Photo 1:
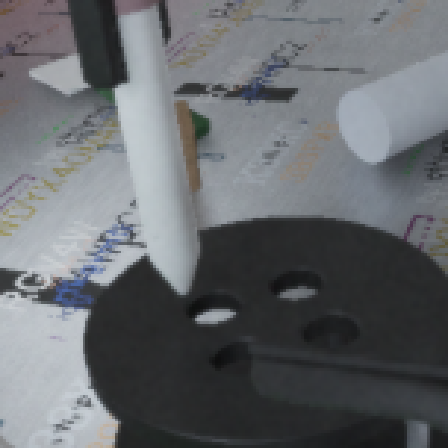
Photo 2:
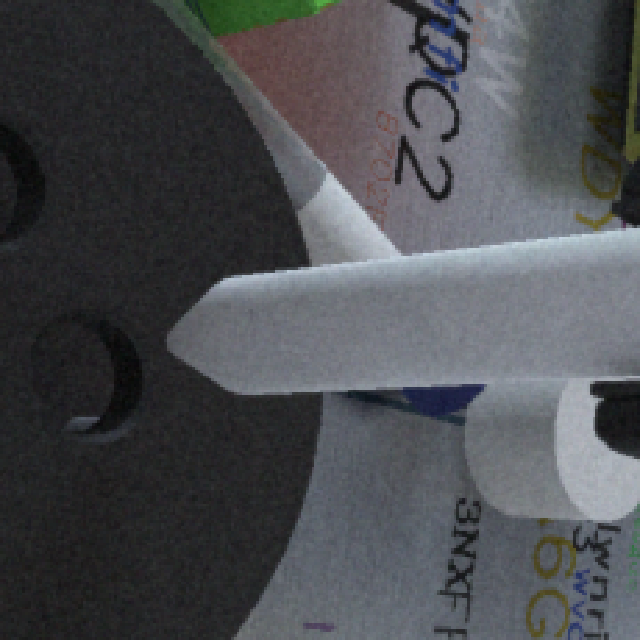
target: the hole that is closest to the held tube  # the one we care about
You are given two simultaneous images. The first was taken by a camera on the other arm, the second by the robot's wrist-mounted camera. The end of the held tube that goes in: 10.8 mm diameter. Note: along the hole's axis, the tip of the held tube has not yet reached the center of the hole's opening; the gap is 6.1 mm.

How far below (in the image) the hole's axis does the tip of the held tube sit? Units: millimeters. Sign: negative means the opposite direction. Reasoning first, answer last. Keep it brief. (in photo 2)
Tip at (178, 341), hole at (93, 376)
Gap along the axis ≈ 6.1 mm
Pushed straight in, it lands at (140, 343)
Its miss has a component of 31.5 px toward the top of the picture
Scale that way ≈ 10.44 px/mm
Offset = 31.5 / 10.44 = 3.0 mm
Final answer: -3.0
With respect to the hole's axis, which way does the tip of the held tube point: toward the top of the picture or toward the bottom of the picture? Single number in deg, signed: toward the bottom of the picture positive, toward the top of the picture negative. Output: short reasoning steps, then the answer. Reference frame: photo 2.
Tip at (178, 341)
50 mm back along its center line: (598, 305)
If it were straight, that would be at (590, 326)
The difference has a component of 20.2 px toward the top of the picture
At about 13.45 px/mm, that's 20.2 / 13.45 = 1.5 mm
Its back end leans asin(1.5 / 50) = 2° that way, so its tip points toward the bottom of the picture
Final answer: 2
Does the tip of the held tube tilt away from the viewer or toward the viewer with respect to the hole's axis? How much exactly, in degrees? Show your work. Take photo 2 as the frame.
If it were straight, the held tube would be seen about 35° from end-on
It's seen about 36° from end-on
Its back end leans 36 - 35 = 1° away from the viewer, so its tip points toward the viewer
Final answer: toward, 1 deg
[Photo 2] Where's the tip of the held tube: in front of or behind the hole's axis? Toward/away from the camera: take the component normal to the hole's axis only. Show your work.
Photo 2: tip at (178, 341), hole at (93, 376)
Photo 1: tip at (183, 290), hole at (213, 305)
Let g be the gap along the axis, d the offset away from photo 2's camera, and s the offset downward in photo 2
s ≈ -3.0 mm
In photo 2 it looks 7.5 mm out along the axis: 0.52 g + 0.85 d + 0.02 s = 7.5
In photo 1 it looks 4.1 mm out along the axis: 0.82 g + 0.14 d + 0.55 s = 4.1
Solving: g = 6.1 mm, d = 5.1 mm
Final answer: behind
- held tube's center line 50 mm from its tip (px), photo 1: (139, 73)
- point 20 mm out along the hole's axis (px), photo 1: (200, 226)
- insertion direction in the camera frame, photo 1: [0.05, 0.88, 0.46]
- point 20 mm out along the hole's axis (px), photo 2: (226, 374)
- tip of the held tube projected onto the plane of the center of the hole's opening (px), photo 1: (187, 313)
